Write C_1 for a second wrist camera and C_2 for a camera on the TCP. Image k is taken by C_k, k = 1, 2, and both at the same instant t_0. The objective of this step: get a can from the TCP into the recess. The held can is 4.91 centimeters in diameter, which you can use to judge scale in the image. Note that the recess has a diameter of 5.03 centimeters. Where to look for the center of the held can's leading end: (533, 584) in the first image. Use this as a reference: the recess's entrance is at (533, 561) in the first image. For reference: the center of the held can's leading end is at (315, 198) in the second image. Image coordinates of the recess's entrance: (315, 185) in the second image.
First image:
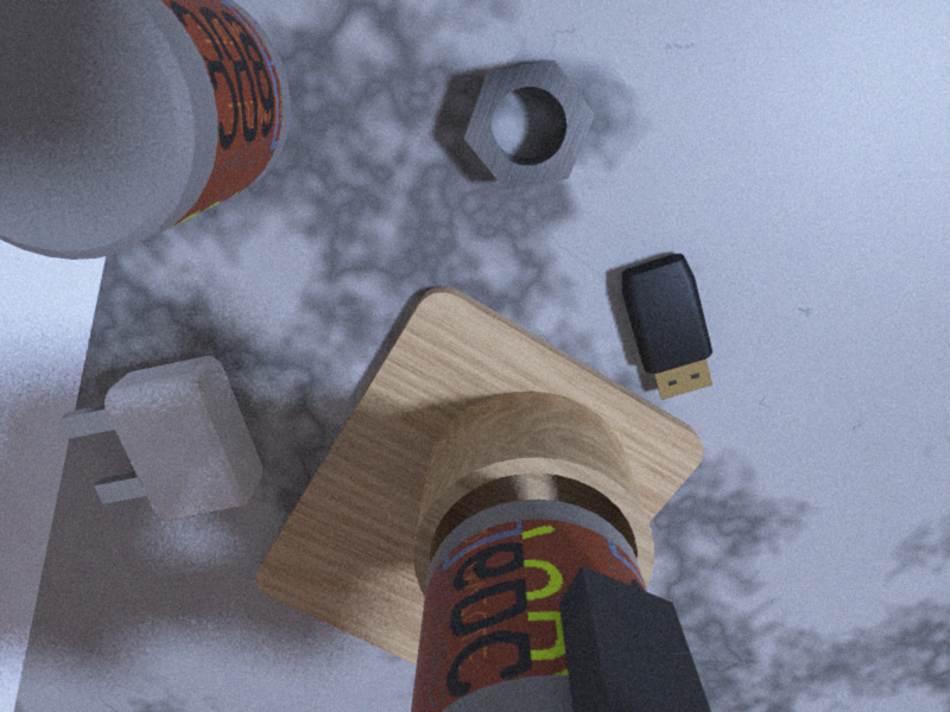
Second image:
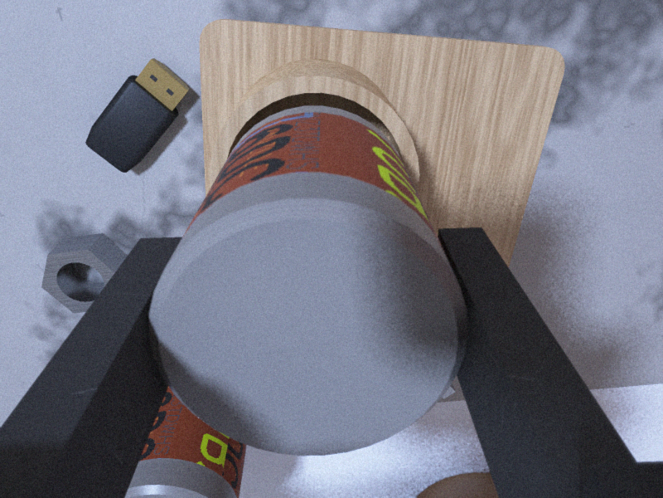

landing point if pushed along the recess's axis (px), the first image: (531, 560)
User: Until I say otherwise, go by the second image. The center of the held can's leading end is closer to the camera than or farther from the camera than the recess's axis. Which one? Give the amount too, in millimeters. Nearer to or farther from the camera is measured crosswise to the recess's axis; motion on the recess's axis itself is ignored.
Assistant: farther, 1 mm
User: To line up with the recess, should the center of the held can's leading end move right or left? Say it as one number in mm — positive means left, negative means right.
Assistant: 0
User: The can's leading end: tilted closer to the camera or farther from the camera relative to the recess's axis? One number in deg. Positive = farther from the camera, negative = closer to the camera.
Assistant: 0
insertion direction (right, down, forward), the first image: [0.03, -0.39, 0.92]
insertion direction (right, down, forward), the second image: [-0.03, -0.47, 0.88]
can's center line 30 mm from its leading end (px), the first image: (542, 689)
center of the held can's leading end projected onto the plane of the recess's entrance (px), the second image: (315, 187)
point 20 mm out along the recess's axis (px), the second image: (315, 214)
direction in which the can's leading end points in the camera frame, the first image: [0.02, -0.37, 0.93]
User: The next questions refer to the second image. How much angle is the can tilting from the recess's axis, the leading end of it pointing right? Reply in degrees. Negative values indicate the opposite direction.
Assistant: +1
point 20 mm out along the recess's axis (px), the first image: (537, 622)
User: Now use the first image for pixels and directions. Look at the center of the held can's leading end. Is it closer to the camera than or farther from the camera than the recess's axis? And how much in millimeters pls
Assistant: 0 mm
